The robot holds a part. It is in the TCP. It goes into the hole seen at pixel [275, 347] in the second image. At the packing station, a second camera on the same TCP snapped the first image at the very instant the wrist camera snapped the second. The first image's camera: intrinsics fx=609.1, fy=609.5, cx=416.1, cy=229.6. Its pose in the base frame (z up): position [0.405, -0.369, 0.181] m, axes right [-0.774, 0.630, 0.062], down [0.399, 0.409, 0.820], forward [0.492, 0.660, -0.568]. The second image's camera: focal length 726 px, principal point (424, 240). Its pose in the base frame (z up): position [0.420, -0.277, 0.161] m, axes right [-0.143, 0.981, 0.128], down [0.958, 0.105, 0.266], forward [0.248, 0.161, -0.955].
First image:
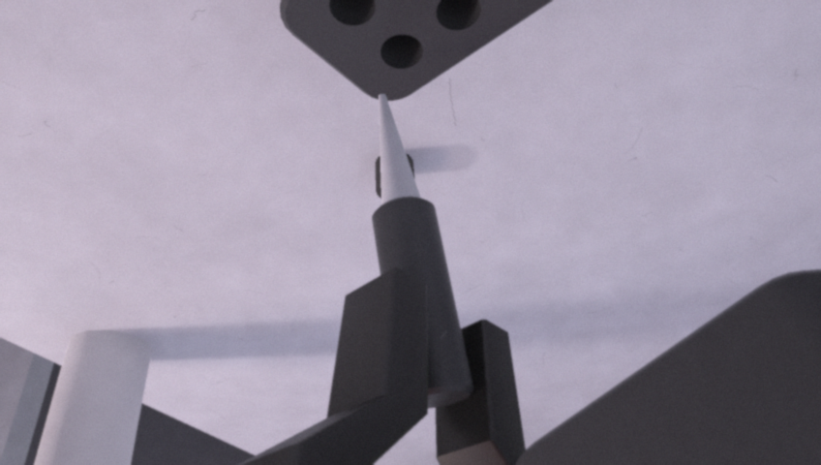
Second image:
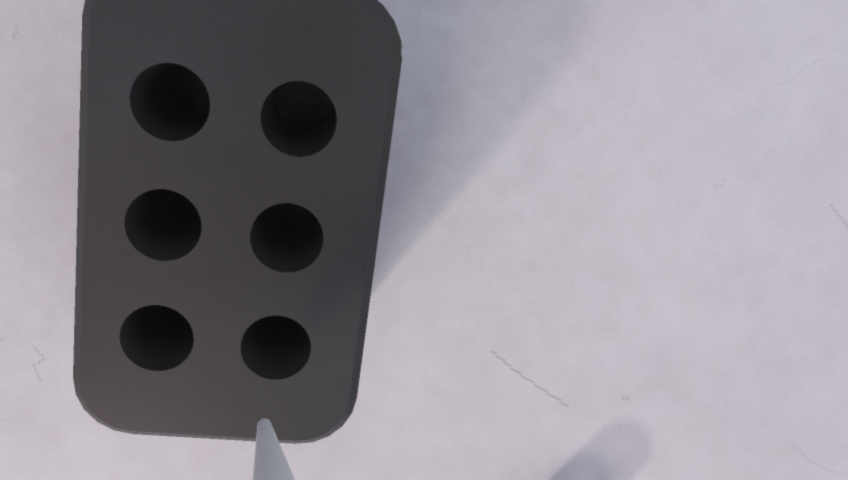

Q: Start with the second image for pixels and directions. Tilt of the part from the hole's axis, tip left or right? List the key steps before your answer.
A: Tip at (264, 424)
10 mm back along its center line: (269, 459)
If it were straight, that would be at (258, 459)
The difference has a component of 11.0 px right
At about 7.07 px/mm, that's 11.0 / 7.07 = 1.6 mm
Its back end leans asin(1.6 / 10) = 9° that way, so its tip points left
Answer: left
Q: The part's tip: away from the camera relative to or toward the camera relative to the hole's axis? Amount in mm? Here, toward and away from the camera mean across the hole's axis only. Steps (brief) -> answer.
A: The second image: tip at (264, 424), hole at (275, 347)
The first image: tip at (382, 96), hole at (401, 52)
Let g be the gap along the axis, d the offset away from the second image's camera, and s the offset to the right in the second image
s ≈ 0.1 mm
In the second image it looks 11.9 mm out along the axis: 0.41 g + 0.91 d = 11.9
In the first image it looks 11.1 mm out along the axis: 0.63 g + 0.43 d + 0.65 s = 11.1
Solving: g = 12.4 mm, d = 7.5 mm
Answer: away, 7.5 mm
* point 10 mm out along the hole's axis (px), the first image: (403, 76)
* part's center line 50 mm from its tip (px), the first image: (412, 261)
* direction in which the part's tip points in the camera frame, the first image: [-0.17, -0.87, 0.46]
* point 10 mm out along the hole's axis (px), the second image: (271, 373)
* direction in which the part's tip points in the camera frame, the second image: [-0.28, -0.27, 0.92]
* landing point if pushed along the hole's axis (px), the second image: (270, 387)
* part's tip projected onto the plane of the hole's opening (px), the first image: (380, 65)
